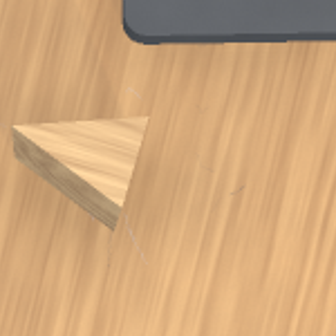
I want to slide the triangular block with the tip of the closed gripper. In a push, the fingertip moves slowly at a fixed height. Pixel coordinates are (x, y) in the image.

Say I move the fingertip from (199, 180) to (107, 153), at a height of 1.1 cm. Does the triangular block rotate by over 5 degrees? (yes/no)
yes

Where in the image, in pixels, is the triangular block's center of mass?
(91, 165)
